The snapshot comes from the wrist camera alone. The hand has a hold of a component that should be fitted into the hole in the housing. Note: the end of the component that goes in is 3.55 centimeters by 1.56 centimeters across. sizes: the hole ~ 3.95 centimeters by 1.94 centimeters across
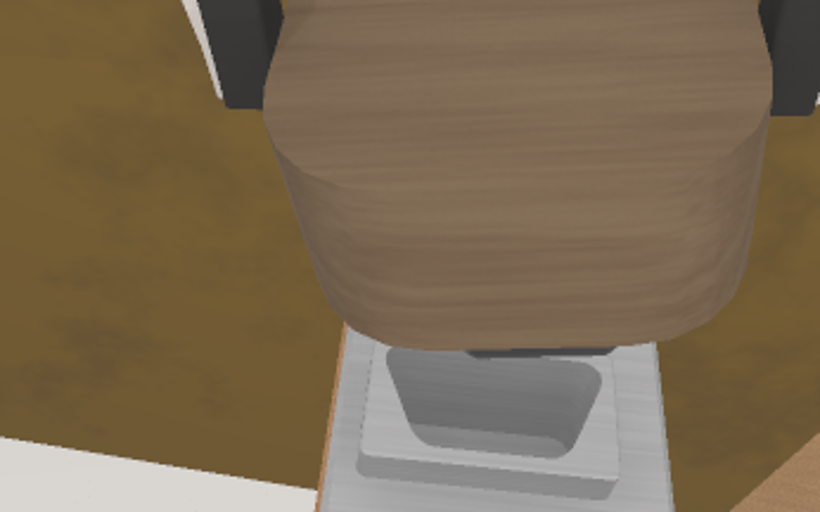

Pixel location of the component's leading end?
(539, 315)
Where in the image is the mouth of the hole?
(494, 400)
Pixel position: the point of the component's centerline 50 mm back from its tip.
(518, 81)
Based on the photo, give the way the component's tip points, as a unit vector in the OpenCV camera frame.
[0.09, 0.72, 0.69]
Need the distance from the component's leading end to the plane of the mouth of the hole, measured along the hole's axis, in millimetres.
27.5 mm
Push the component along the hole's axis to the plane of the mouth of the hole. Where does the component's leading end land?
(509, 404)
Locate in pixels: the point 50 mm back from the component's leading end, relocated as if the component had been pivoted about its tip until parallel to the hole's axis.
(618, 84)
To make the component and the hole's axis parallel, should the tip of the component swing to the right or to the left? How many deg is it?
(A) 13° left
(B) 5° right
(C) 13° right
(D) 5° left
A
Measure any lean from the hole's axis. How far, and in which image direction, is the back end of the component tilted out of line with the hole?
13° to the left
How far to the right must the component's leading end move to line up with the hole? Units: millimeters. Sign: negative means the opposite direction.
-2.8
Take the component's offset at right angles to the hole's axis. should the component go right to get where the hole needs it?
no
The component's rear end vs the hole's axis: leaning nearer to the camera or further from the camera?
Nearer
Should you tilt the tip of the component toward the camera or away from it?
toward
